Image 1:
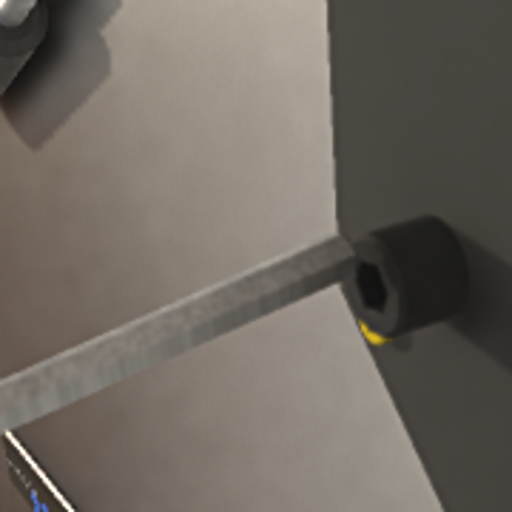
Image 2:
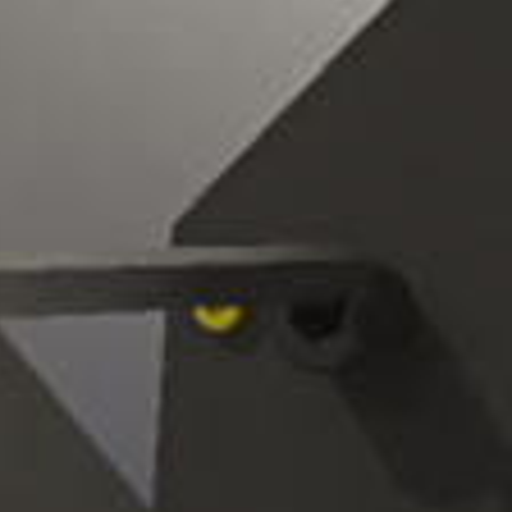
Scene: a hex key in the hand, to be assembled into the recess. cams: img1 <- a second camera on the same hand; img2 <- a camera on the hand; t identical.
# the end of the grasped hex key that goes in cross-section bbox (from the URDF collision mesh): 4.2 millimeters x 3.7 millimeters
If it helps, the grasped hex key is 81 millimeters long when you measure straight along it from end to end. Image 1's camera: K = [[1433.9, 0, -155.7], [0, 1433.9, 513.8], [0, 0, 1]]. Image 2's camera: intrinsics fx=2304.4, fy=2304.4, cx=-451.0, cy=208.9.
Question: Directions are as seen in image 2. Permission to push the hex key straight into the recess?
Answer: Not yet. Swing the hex key's tail end 6° up in the image and 5° towards the camera, pivoting on its leading end. Turn it 9° clockwise, as seen from its tail end. Shift the hex key 3 mm down in the image and 2 mm away from the camera. Then guide it straight in.
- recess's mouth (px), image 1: (370, 287)
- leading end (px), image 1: (346, 252)
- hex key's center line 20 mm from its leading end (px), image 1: (125, 351)
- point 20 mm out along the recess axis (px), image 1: (148, 357)
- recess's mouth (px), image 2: (317, 311)
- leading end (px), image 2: (337, 273)
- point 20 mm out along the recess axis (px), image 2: (163, 295)
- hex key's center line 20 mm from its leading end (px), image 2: (156, 279)
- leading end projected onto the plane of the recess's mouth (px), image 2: (351, 275)
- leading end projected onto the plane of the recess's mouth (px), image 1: (367, 245)
